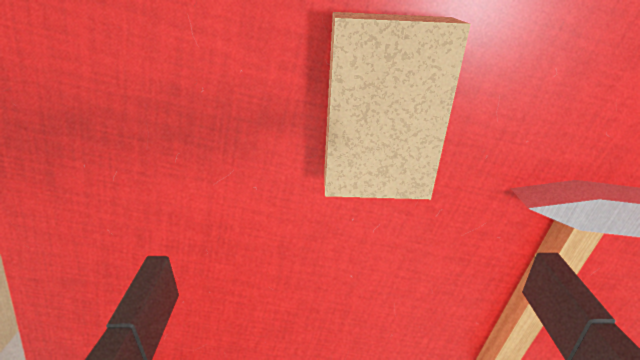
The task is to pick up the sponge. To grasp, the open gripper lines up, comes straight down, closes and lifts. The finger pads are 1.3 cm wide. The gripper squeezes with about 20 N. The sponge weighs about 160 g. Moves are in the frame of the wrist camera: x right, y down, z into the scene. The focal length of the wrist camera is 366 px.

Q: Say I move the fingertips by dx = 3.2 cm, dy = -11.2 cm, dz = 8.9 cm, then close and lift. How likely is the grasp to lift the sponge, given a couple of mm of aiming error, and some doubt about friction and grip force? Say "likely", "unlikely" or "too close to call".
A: likely
